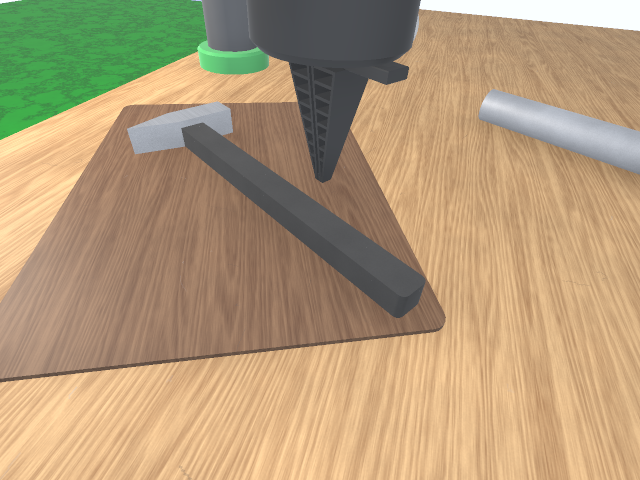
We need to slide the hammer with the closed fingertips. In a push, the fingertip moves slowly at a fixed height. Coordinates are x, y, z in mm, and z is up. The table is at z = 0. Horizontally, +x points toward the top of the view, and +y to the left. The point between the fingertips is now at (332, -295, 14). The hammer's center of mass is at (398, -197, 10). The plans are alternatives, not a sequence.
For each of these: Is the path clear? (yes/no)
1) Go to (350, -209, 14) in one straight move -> no
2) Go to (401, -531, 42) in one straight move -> yes
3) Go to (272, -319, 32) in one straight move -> yes
